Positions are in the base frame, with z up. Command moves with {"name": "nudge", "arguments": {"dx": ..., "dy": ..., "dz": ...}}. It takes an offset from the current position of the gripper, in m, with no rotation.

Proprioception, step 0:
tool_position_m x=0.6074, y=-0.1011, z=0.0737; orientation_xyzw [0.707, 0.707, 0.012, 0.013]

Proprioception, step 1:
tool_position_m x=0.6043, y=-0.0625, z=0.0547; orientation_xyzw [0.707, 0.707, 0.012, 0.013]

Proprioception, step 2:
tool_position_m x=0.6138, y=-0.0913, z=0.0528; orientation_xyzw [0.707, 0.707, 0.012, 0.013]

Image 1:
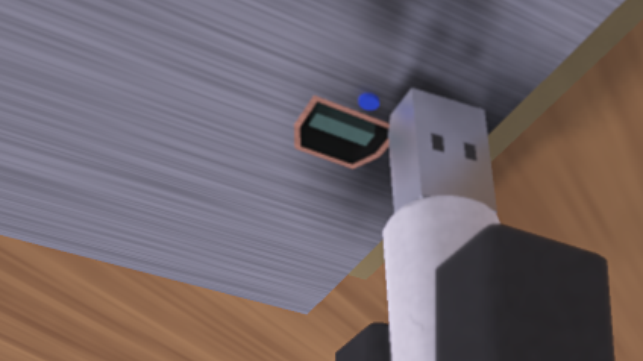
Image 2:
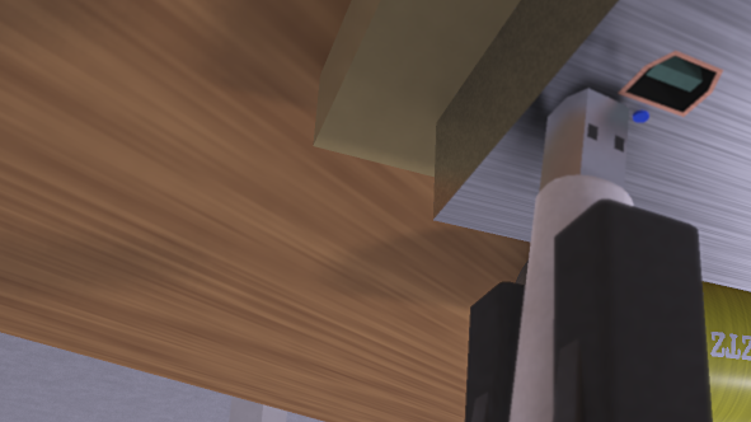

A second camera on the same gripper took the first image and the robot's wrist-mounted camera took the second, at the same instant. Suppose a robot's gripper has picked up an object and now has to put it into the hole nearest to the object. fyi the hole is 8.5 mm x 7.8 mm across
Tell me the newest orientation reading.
[0.707, 0.707, 0.012, 0.013]

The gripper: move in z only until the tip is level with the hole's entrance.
{"name": "nudge", "arguments": {"dx": 0.0000, "dy": 0.0000, "dz": -0.0007}}

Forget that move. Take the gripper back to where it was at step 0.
{"name": "nudge", "arguments": {"dx": -0.0064, "dy": -0.0098, "dz": 0.0209}}
